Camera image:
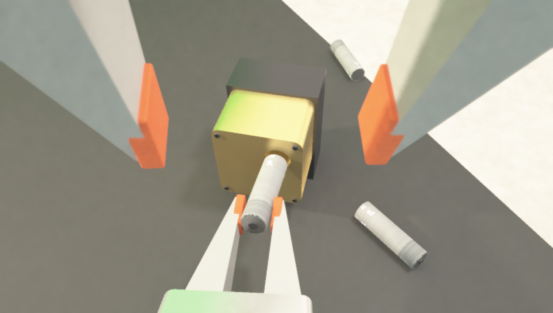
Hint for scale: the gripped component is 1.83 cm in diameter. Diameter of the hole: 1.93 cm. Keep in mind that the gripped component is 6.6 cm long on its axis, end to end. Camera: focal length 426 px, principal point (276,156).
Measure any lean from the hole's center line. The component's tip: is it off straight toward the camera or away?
Away, by 10.7°.
